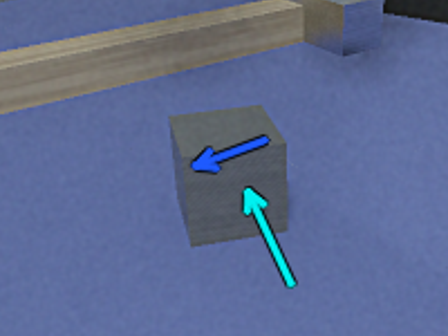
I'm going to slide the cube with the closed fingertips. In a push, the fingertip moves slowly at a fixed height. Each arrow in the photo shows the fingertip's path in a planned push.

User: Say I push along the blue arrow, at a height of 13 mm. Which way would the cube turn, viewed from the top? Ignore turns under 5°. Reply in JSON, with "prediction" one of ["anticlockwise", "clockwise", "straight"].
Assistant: {"prediction": "anticlockwise"}
